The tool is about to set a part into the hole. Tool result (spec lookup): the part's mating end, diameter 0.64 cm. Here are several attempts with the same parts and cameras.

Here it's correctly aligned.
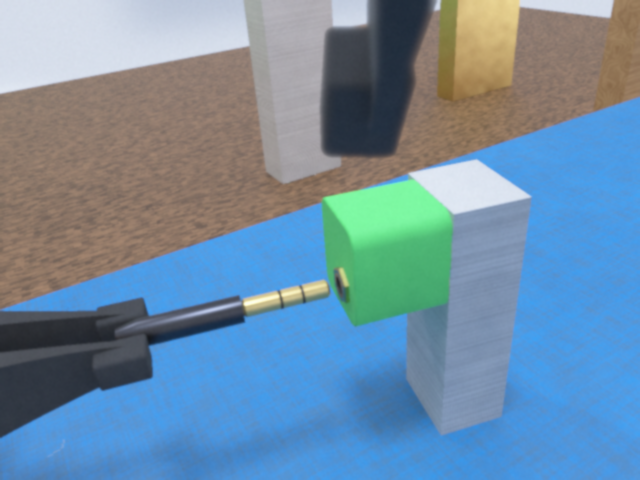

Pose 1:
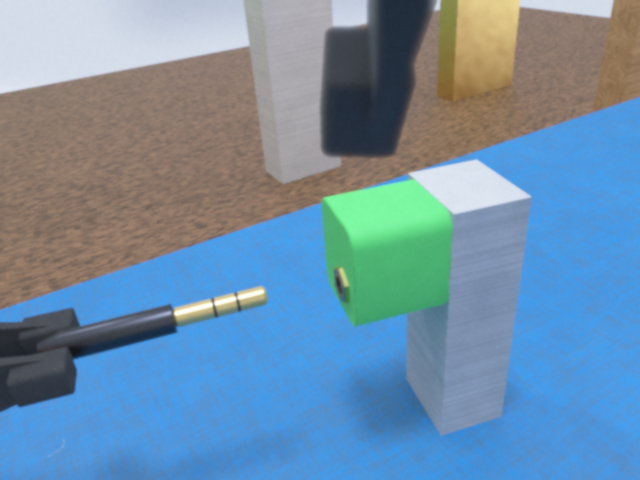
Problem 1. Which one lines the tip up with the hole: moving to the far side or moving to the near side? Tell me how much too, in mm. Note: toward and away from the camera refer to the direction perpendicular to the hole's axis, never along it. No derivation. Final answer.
Far side, 5 mm
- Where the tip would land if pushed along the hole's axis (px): [340, 277]
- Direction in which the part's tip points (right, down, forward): [0.95, -0.23, 0.19]

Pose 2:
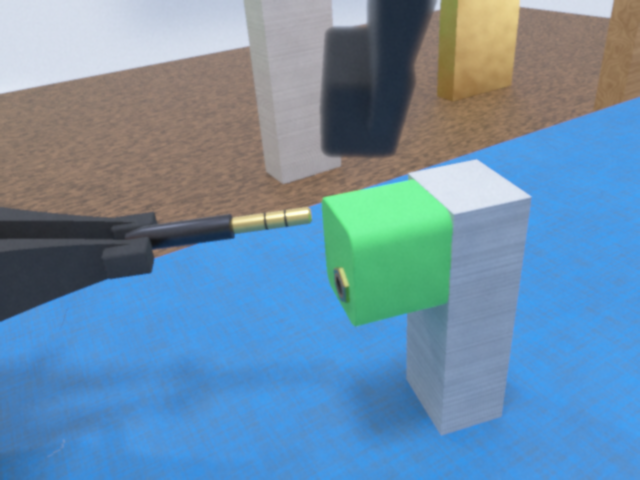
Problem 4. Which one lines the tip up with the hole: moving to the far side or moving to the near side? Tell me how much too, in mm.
Near side, 16 mm
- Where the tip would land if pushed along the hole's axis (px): [313, 214]
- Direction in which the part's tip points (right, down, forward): [0.99, -0.14, -0.05]

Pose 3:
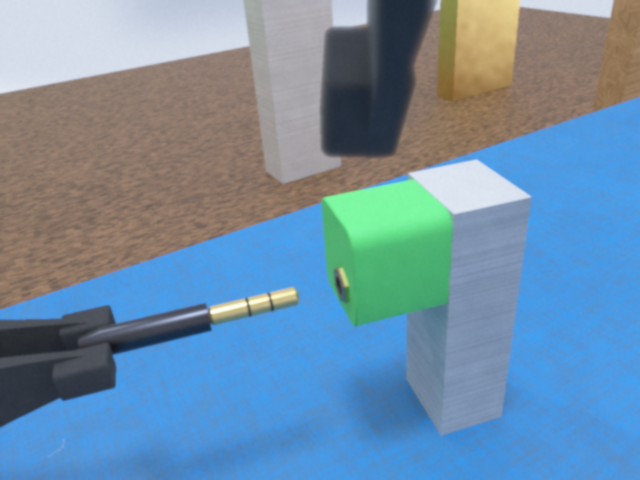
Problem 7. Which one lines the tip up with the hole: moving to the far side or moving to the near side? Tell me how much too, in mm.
0 mm
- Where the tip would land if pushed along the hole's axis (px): [339, 285]
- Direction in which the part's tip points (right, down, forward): [0.95, -0.21, 0.21]

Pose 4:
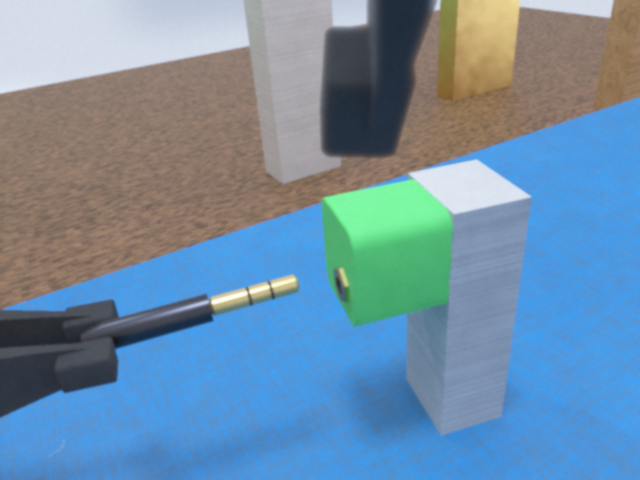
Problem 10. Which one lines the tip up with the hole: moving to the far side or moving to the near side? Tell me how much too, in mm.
0 mm
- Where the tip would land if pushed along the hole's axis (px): [336, 273]
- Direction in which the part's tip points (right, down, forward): [0.94, -0.25, 0.21]

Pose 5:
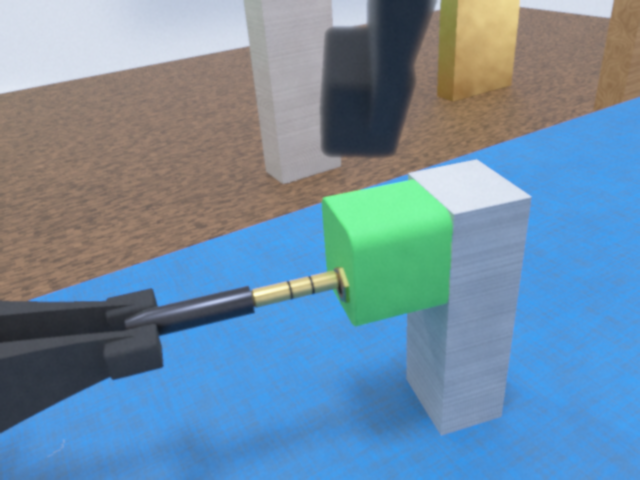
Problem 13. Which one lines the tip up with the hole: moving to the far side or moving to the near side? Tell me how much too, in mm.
Far side, 1 mm
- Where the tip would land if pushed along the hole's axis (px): [337, 279]
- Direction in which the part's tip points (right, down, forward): [0.95, -0.21, 0.21]

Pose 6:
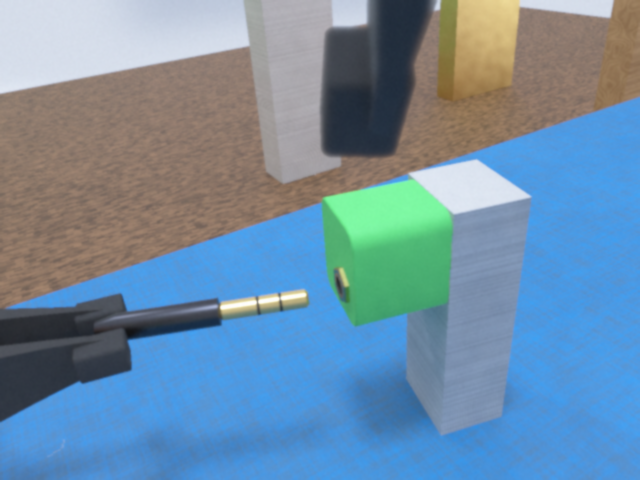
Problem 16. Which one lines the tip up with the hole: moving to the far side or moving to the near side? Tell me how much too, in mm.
0 mm
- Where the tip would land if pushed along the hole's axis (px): [340, 290]
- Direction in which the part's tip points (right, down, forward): [0.99, -0.14, 0.09]

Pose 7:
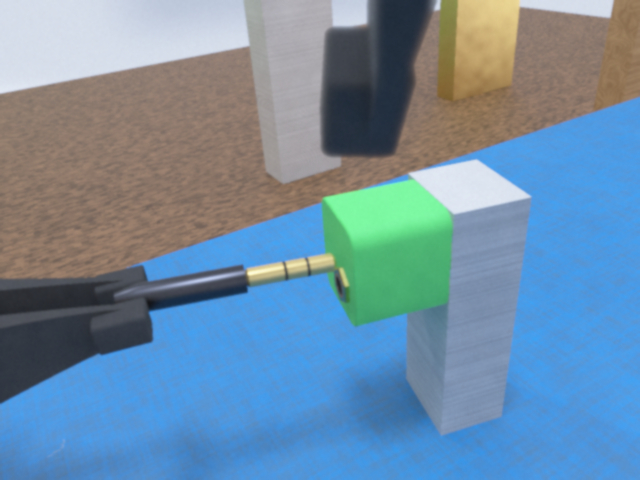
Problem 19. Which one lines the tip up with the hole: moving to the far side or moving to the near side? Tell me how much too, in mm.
Far side, 6 mm
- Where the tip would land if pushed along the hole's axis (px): [337, 261]
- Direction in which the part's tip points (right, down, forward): [0.96, -0.17, 0.21]
